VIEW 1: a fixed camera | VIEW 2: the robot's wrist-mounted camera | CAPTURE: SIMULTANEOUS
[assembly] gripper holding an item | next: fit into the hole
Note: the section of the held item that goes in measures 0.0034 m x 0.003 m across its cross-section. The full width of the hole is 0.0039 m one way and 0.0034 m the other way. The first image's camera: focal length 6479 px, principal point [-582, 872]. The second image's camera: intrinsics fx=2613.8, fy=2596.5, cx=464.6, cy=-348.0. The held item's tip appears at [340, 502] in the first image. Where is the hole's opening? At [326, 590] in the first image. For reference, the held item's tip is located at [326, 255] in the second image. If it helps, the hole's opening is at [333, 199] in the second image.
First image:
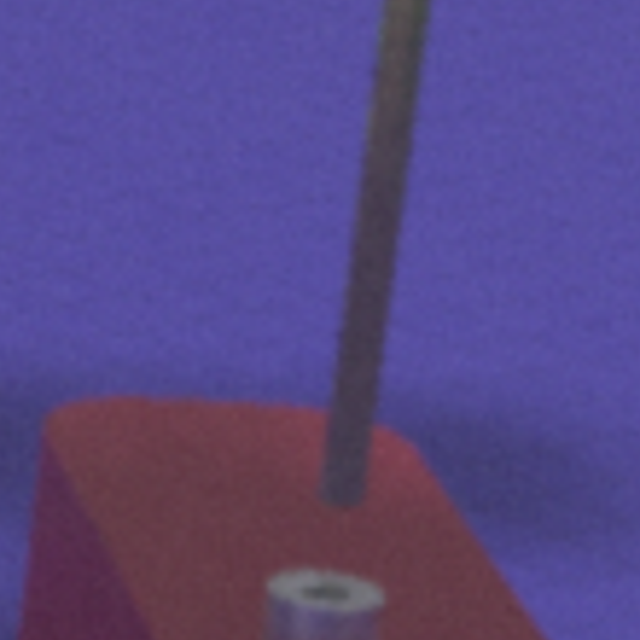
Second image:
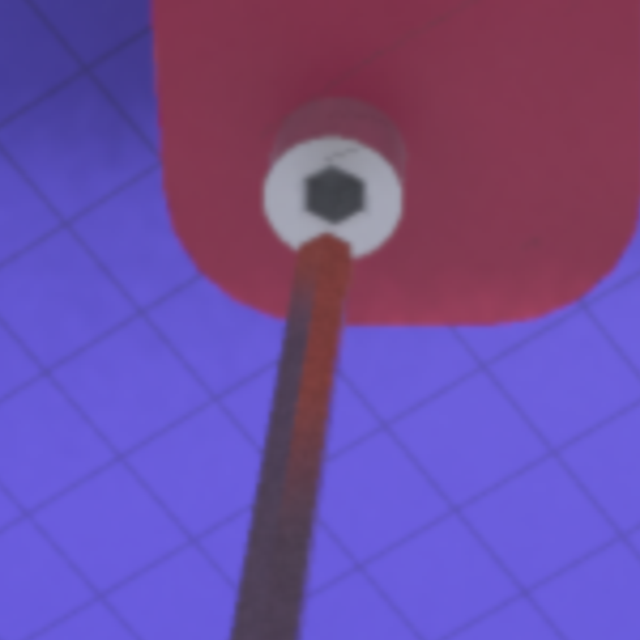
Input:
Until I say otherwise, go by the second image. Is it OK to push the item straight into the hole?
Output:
Yes. It's lined up and straight, so push it straight in.
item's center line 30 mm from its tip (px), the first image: [395, 84]
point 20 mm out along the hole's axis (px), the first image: [363, 317]
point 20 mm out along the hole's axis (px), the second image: [302, 395]
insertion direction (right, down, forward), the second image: [0.03, -0.31, 0.95]
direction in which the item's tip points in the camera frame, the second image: [0.03, -0.31, 0.95]
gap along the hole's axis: 6 mm
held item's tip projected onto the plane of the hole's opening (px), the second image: [335, 197]
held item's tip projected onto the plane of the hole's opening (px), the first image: [328, 590]
